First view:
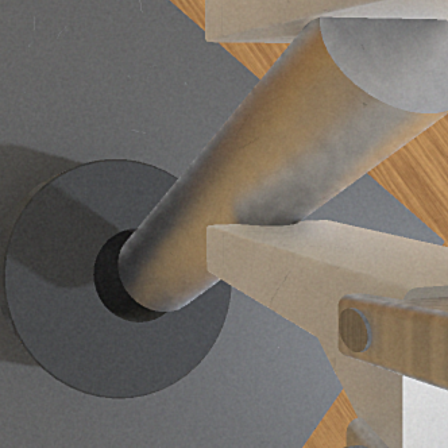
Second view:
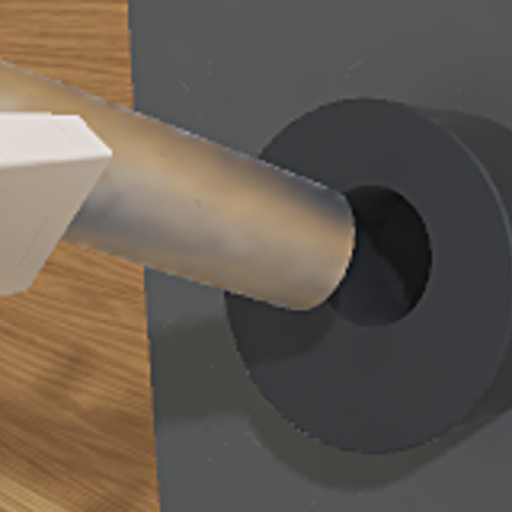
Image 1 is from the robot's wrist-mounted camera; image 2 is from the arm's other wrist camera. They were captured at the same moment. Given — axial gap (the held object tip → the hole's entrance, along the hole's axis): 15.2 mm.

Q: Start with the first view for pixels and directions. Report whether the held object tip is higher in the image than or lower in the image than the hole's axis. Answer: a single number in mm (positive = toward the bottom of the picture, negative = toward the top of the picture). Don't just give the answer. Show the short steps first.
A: Tip at [158, 269], hole at [138, 274]
Gap along the axis ≈ 15.2 mm
Pushed straight in, it lands at [139, 266]
Its miss has a component of 8.4 px toward the top of the picture
Scale that way ≈ 3.86 px/mm
Offset = 8.4 / 3.86 = 2.2 mm
=> -2.2
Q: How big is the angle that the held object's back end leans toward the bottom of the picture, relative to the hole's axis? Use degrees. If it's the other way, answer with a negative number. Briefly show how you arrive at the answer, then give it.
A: Tip at [158, 269]
50 mm back along its center line: [253, 180]
If it were straight, that would be at [256, 287]
The difference has a component of 105.9 px toward the top of the picture
At about 5.85 px/mm, that's 105.9 / 5.85 = 18.1 mm
Its back end leans asin(18.1 / 50) = 21° that way, so its tip points toward the bottom of the picture
=> -21
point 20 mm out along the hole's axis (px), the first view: [164, 280]
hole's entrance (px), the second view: [370, 256]
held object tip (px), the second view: [310, 248]
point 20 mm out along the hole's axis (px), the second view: [298, 261]
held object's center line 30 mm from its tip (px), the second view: [151, 194]
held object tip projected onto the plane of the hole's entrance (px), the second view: [363, 245]
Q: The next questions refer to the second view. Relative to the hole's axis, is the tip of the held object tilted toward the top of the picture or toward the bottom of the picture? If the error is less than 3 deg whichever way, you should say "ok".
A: down
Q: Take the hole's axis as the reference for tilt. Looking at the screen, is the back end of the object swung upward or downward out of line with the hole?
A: upward
